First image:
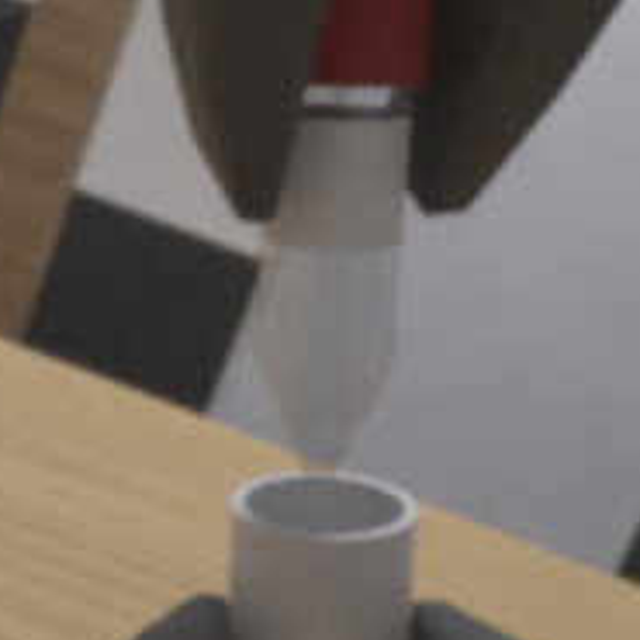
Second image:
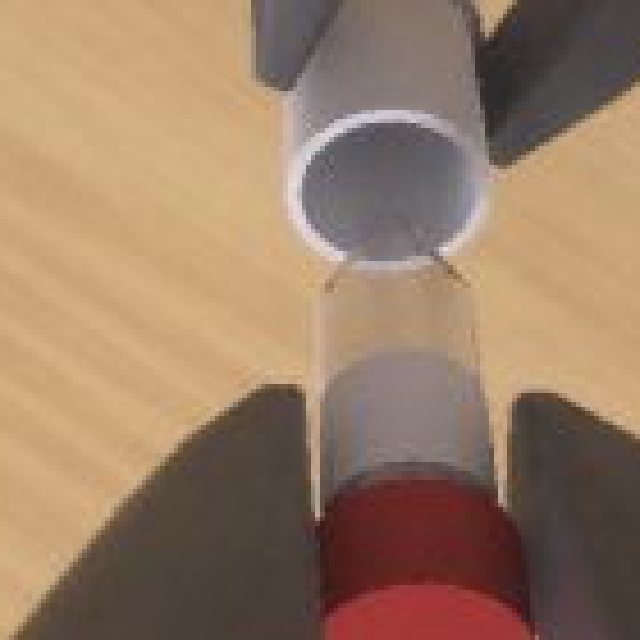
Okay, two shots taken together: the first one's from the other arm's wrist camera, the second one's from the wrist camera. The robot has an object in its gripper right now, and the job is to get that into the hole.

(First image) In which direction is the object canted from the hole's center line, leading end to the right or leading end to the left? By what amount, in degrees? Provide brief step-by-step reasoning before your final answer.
Leading end at (317, 474)
50 mm back along its center line: (342, 21)
If it were straight, that would be at (339, 21)
The difference has a component of 3.3 px to the right
At about 9.68 px/mm, that's 3.3 / 9.68 = 0.3 mm
Its rear end leans asin(0.3 / 50) = 0° that way
So: 0°
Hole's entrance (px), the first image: (323, 504)
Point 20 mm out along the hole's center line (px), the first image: (332, 331)
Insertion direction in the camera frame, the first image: [-0.02, 0.96, 0.27]
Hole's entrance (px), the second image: (388, 193)
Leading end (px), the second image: (389, 224)
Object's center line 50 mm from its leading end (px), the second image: (417, 611)
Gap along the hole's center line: 2.9 mm
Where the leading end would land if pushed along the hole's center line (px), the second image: (388, 206)
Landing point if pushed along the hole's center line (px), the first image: (316, 498)
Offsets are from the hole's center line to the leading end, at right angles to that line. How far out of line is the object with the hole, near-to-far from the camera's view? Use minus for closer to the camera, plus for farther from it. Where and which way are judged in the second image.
+1.7 mm
